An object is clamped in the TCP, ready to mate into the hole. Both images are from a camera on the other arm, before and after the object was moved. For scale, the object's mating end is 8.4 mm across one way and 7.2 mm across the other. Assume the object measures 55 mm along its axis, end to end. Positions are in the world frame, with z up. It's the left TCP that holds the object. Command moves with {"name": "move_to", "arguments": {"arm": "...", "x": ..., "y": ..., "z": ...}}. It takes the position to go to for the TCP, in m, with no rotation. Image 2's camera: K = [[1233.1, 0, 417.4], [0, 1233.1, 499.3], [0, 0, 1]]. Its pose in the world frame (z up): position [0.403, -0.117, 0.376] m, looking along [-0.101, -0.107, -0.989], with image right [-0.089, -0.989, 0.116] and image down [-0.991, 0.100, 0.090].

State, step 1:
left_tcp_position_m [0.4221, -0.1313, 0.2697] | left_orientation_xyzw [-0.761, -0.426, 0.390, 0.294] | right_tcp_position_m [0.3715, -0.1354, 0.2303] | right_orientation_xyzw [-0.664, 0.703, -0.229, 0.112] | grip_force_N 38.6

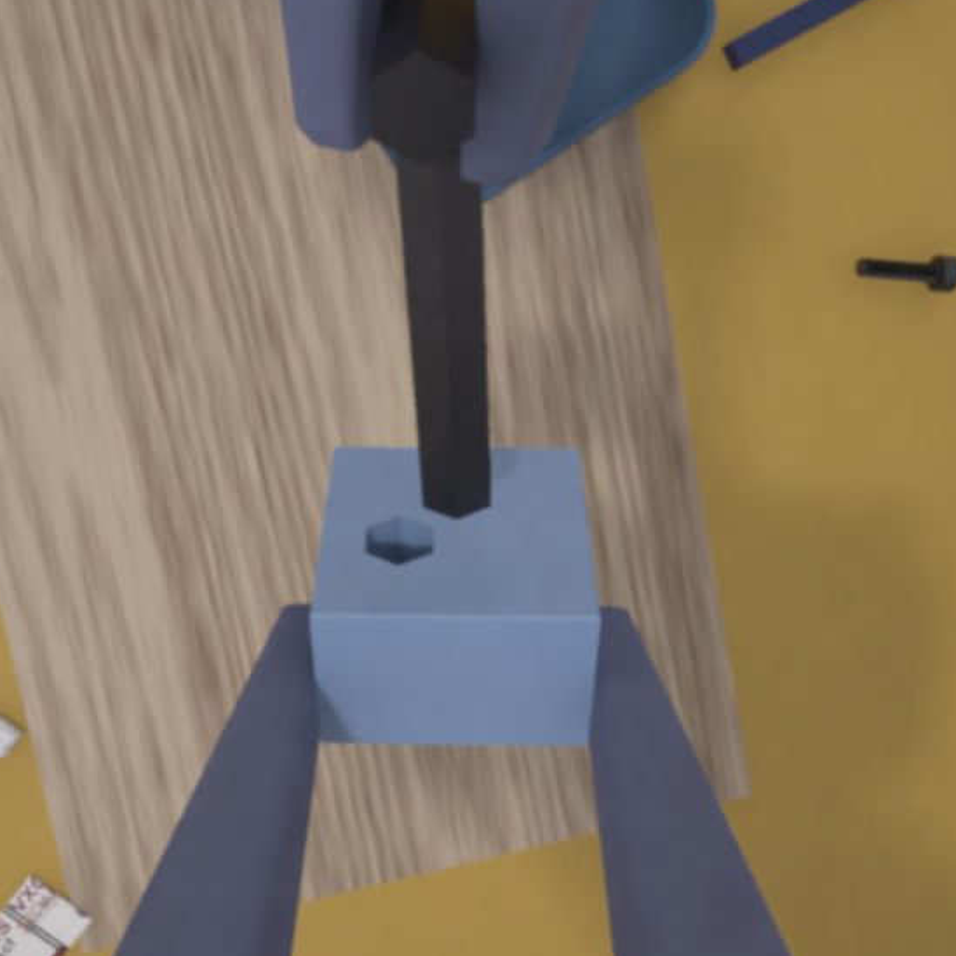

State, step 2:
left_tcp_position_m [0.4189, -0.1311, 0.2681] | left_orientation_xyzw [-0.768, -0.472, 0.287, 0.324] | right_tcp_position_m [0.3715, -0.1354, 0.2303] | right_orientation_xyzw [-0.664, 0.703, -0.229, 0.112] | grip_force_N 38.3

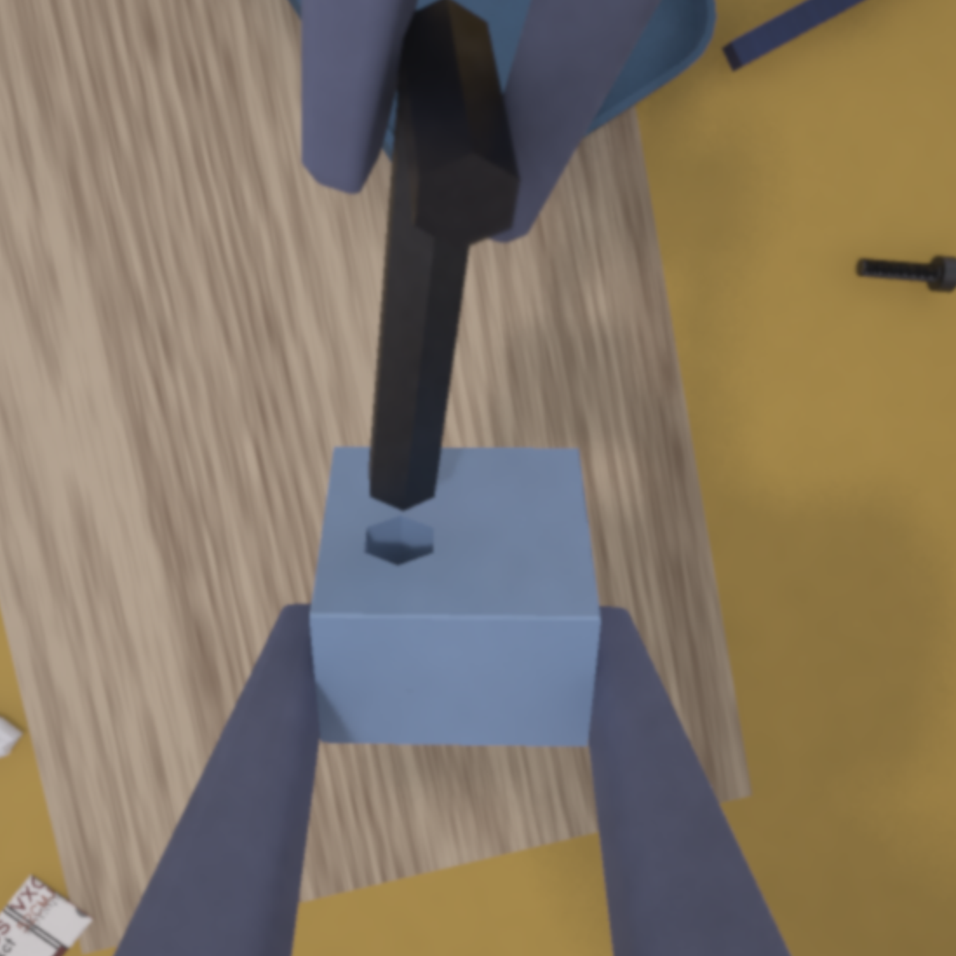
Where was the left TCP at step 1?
[0.4221, -0.1313, 0.2697]
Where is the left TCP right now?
[0.4189, -0.1311, 0.2681]
